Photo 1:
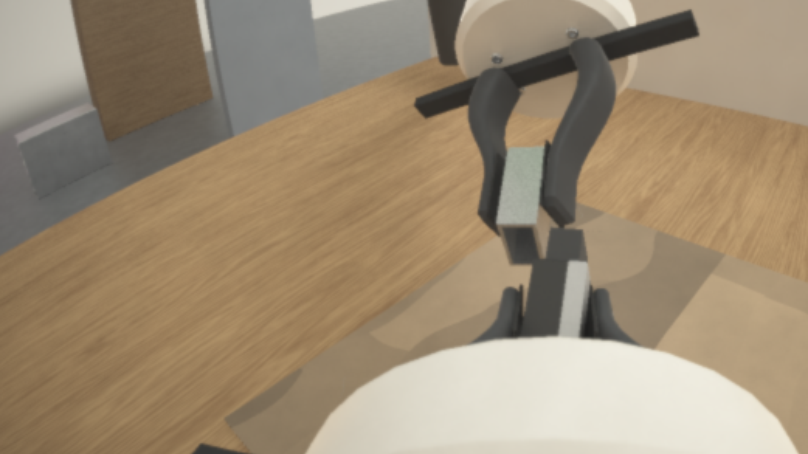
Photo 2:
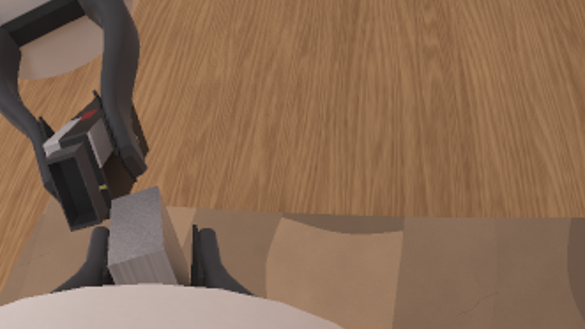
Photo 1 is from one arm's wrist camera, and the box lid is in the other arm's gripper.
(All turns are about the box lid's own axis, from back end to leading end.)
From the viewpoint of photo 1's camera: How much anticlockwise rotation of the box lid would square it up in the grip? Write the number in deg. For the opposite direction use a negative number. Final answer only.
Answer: 20

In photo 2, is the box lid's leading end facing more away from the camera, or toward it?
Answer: away
